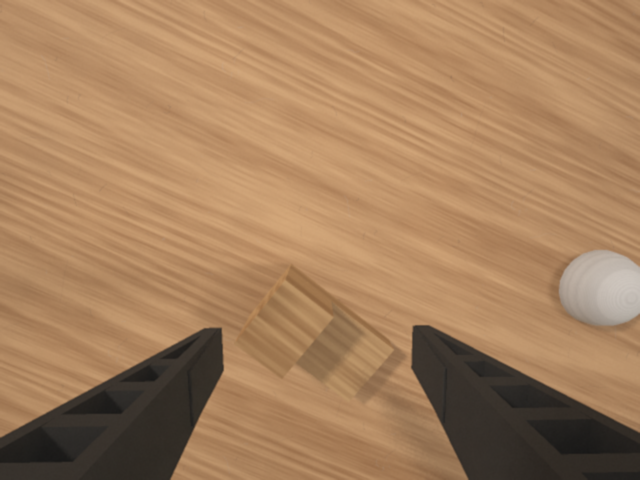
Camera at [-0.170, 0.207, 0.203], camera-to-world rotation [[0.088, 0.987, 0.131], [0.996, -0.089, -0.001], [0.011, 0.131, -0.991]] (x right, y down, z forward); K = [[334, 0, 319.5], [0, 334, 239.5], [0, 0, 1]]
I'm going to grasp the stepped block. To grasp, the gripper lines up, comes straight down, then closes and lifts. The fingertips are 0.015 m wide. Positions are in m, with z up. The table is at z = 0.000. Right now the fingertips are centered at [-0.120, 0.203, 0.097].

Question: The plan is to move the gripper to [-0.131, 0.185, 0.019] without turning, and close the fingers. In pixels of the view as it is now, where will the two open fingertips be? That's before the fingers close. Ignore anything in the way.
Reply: [227, 269] and [339, 268]

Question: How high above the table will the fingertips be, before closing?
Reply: 0.019 m

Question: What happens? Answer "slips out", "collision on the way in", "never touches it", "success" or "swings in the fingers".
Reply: slips out
